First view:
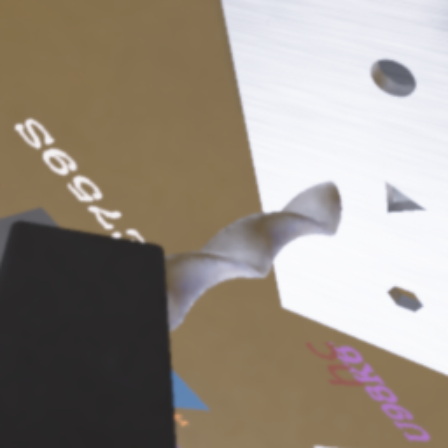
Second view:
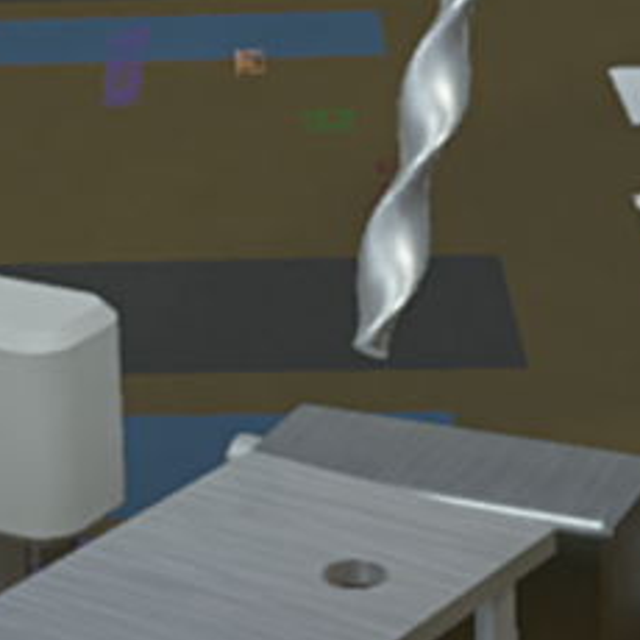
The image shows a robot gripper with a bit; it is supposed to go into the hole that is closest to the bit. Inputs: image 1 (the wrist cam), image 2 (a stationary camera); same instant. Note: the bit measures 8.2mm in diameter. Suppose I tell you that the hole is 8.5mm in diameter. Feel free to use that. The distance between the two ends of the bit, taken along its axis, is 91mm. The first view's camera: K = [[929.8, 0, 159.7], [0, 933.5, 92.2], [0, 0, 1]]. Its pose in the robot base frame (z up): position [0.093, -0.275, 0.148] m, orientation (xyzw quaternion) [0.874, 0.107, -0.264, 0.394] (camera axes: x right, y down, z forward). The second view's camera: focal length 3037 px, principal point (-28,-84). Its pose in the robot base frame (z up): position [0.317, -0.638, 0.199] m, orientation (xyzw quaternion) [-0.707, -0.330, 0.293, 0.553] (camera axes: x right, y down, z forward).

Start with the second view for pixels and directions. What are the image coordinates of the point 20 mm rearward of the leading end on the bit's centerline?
(409,192)
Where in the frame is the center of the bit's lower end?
(369,350)
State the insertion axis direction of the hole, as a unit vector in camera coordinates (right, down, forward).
[0.05, 0.97, 0.22]
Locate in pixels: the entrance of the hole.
(354,574)
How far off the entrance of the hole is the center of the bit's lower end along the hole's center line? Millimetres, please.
30 mm
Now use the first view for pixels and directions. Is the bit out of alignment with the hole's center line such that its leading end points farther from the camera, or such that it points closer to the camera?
Farther
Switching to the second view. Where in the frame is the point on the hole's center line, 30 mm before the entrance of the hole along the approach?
(349,344)
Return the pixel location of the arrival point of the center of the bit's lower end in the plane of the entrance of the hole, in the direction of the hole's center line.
(374,580)
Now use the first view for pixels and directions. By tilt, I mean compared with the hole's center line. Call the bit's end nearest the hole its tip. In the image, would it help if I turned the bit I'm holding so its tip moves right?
No
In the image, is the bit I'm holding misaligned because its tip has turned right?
Yes
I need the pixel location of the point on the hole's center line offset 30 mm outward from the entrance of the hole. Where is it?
(313,200)
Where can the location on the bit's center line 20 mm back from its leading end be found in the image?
(265,240)
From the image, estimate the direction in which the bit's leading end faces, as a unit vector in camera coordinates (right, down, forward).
[0.59, -0.14, 0.79]
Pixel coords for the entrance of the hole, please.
(392,78)
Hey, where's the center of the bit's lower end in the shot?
(331,206)
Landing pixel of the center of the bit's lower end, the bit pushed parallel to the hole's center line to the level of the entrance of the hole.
(409,83)
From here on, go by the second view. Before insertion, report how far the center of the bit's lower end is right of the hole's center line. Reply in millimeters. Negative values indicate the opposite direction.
+2
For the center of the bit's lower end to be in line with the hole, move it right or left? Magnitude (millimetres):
2 mm left
